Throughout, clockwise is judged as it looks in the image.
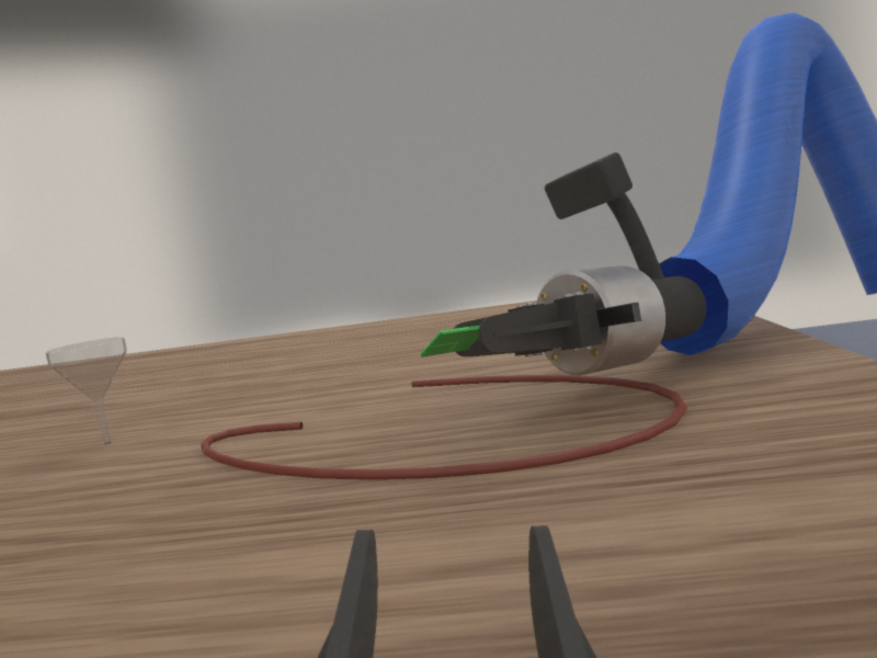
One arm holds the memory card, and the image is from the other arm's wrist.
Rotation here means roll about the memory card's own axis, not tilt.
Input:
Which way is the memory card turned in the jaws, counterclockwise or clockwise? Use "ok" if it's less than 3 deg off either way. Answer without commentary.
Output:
Counterclockwise
